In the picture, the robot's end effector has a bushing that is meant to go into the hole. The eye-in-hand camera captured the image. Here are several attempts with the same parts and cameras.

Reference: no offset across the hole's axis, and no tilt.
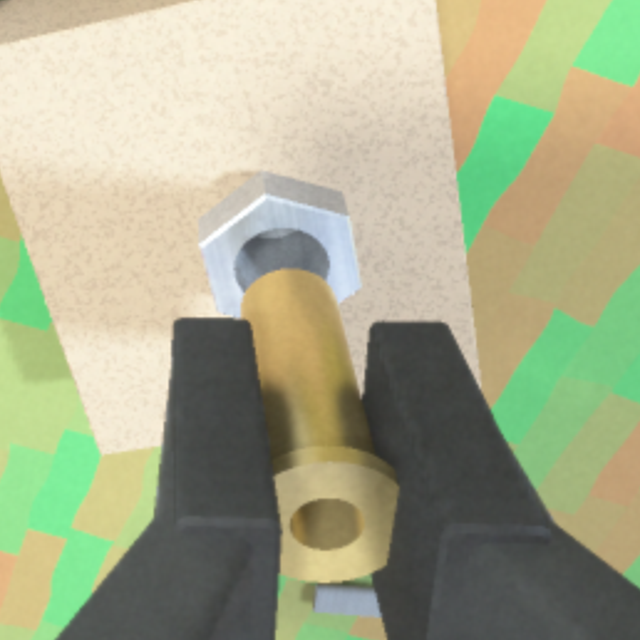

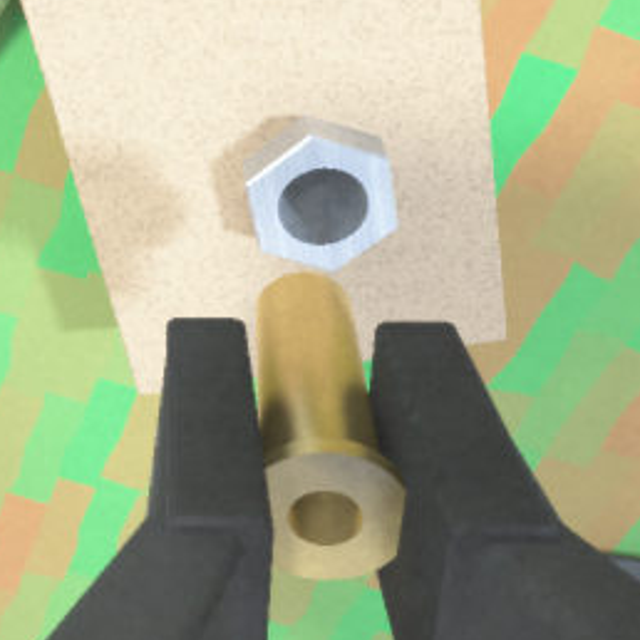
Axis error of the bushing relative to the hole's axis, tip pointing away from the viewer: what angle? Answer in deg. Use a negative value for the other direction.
3

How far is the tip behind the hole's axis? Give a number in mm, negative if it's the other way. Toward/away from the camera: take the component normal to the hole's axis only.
2.8

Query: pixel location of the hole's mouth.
[322, 207]

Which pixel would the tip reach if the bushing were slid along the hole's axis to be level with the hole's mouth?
[287, 231]

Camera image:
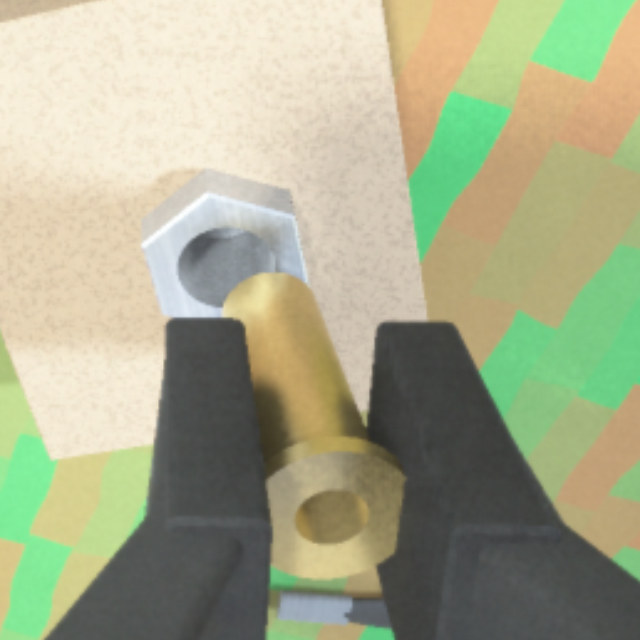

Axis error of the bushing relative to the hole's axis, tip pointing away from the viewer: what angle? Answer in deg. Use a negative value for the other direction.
2

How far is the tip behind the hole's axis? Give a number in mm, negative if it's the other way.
3.8

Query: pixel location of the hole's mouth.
[226, 268]

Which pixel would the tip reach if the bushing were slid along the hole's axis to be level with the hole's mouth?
[265, 288]

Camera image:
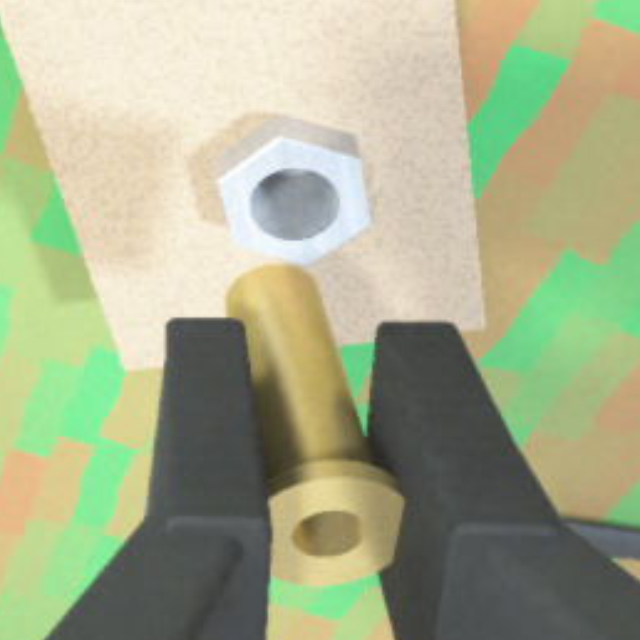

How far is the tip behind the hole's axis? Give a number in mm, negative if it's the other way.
0.0

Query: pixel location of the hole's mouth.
[294, 205]

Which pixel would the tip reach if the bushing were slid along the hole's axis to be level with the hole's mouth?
[267, 206]

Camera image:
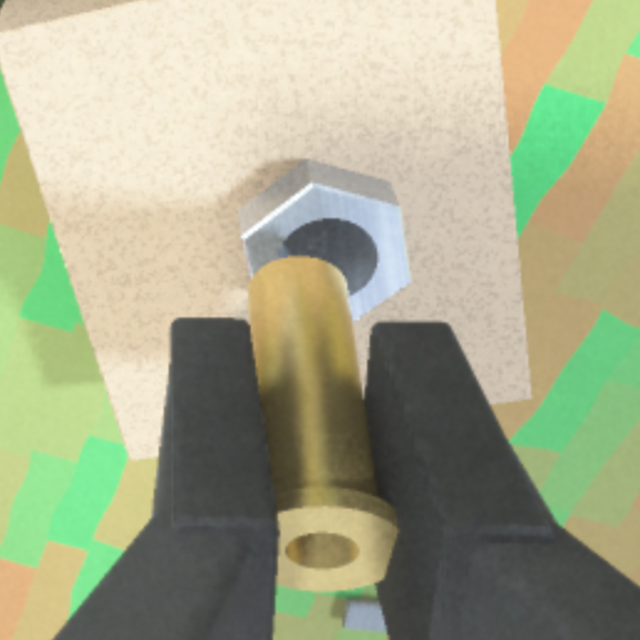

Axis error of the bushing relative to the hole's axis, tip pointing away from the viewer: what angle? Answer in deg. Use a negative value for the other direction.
-12

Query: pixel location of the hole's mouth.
[327, 261]

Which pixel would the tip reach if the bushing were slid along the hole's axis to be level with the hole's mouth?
[292, 267]

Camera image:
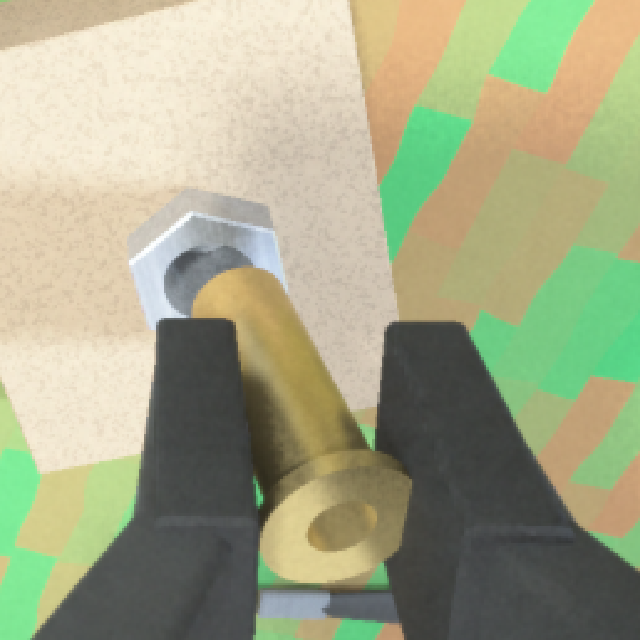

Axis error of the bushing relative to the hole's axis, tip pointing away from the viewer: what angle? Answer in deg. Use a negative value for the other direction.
-4

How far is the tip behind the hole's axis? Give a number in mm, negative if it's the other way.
-2.5

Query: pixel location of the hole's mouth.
[210, 283]

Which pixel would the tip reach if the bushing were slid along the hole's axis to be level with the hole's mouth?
[230, 264]

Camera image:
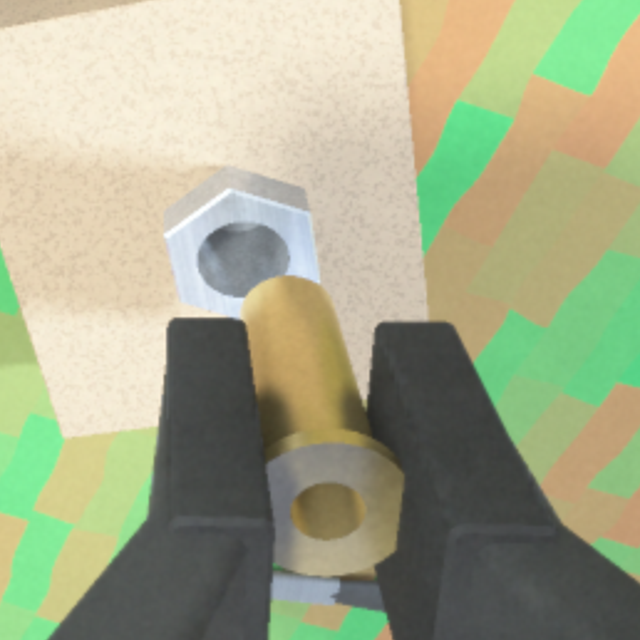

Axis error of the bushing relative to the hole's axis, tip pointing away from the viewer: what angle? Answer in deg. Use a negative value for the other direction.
5

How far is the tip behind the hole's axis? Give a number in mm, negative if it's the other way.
1.0

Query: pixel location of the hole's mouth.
[243, 260]

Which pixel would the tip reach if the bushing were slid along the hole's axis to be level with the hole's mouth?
[277, 262]

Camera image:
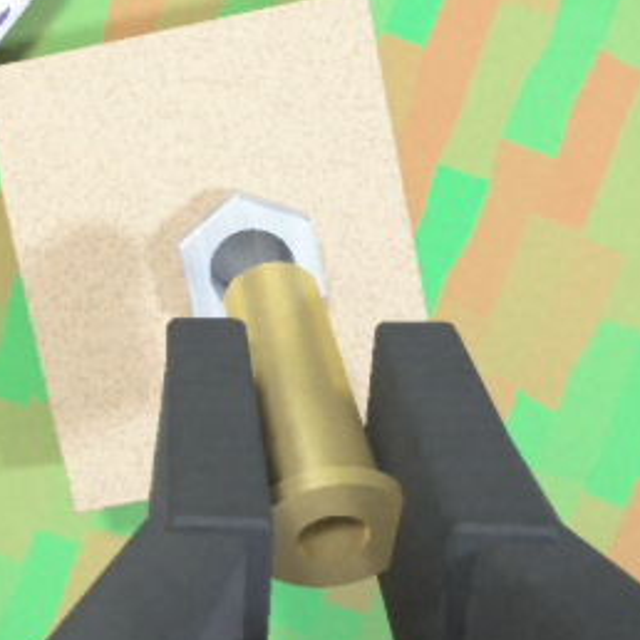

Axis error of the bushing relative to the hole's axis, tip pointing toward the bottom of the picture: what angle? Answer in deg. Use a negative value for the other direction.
-27

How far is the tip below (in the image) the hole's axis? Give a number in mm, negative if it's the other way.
-1.7

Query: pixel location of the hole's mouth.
[252, 271]

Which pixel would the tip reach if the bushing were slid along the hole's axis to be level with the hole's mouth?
[253, 260]
